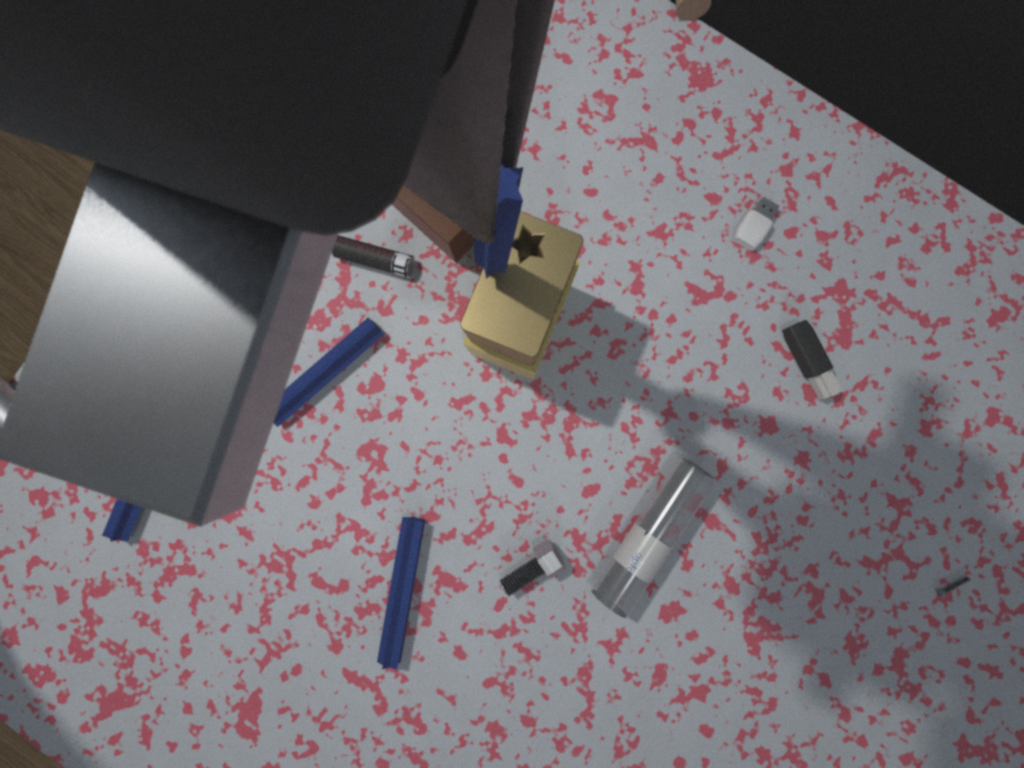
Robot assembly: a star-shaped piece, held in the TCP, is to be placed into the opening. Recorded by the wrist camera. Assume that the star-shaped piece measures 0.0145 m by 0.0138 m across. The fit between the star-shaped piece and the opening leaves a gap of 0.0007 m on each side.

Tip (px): [491, 263]
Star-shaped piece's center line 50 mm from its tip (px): [495, 227]
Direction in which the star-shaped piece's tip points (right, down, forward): [-0.07, 0.01, 1.00]
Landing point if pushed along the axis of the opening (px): [492, 268]
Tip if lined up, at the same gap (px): [527, 238]
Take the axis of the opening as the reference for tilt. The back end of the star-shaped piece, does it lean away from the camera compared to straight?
No
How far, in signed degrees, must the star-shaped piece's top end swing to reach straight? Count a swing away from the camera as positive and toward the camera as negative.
+3.6°
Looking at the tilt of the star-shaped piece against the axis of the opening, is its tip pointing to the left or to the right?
Left
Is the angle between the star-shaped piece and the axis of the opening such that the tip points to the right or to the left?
Left
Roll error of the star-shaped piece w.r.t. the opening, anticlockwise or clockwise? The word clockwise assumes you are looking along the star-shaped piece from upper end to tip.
Anticlockwise
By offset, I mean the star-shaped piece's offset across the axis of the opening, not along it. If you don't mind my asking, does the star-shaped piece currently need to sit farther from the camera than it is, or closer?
farther
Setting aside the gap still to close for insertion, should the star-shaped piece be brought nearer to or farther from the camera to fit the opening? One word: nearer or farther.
farther
